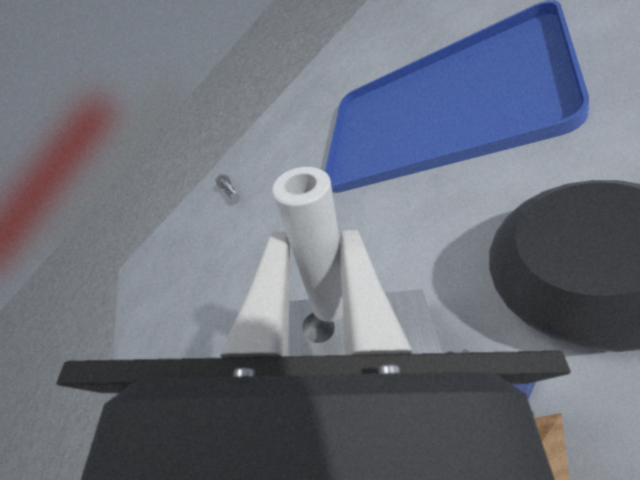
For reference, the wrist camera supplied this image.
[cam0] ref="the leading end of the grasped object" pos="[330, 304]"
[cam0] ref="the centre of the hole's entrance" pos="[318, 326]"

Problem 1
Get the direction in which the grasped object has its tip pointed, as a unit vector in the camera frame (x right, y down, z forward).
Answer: [0.15, 0.65, 0.74]

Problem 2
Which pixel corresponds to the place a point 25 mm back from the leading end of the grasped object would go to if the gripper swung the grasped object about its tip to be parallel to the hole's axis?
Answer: [329, 277]

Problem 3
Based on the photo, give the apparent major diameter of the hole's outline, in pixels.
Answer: 33

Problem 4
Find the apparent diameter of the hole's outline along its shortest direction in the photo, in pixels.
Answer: 31

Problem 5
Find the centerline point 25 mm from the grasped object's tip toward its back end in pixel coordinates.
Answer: [322, 273]

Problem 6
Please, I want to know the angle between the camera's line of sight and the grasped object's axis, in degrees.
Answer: 30.3

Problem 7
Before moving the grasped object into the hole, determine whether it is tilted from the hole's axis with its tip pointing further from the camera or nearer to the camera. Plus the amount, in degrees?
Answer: 5.0° nearer

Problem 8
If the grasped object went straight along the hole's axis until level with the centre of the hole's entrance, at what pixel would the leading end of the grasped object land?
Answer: [330, 327]

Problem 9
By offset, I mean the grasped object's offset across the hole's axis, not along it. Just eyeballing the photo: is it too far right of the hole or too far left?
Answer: It's too far right.

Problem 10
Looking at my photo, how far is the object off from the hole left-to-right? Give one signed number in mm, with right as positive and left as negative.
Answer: +6.7 mm

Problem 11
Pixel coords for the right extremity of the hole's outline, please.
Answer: [334, 325]
